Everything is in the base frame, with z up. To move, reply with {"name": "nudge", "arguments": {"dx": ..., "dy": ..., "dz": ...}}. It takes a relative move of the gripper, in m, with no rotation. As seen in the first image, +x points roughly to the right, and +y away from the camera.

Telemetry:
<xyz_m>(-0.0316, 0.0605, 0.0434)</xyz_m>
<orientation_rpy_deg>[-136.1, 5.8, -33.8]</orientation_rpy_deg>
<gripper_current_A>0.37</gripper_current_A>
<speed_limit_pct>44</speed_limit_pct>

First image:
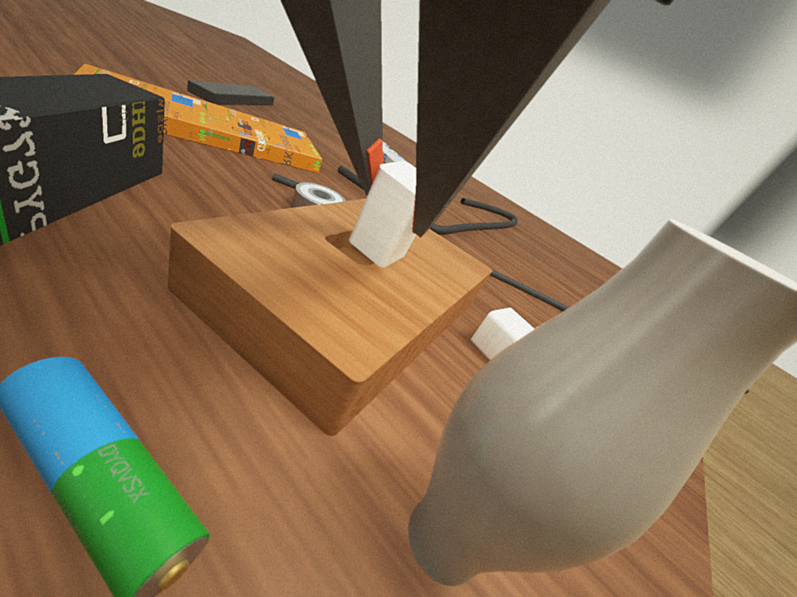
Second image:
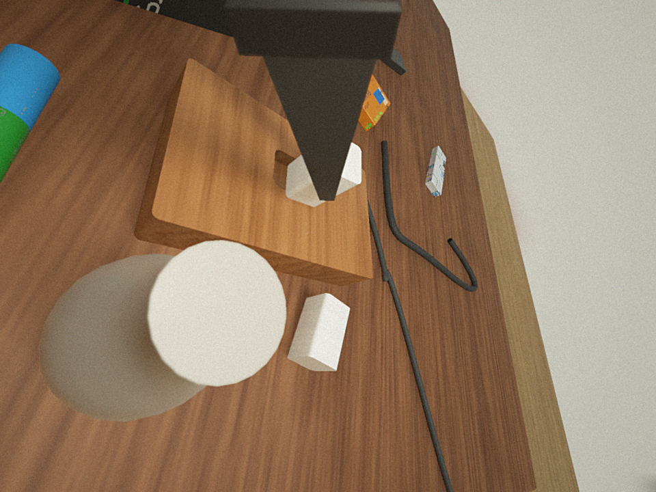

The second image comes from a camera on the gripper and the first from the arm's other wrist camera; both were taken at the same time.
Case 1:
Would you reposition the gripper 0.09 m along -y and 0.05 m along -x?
{"name": "nudge", "arguments": {"dx": -0.0500, "dy": -0.0900, "dz": 0.0000}}
